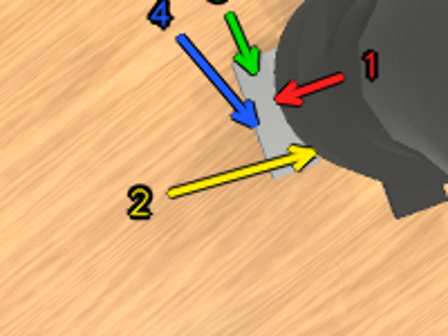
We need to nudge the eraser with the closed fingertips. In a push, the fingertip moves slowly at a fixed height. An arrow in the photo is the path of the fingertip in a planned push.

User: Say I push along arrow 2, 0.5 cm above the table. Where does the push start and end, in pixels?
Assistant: From [171, 193] to [311, 153]

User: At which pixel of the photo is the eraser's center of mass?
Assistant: [275, 113]

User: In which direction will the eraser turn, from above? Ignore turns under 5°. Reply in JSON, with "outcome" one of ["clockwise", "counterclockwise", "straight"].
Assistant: {"outcome": "counterclockwise"}
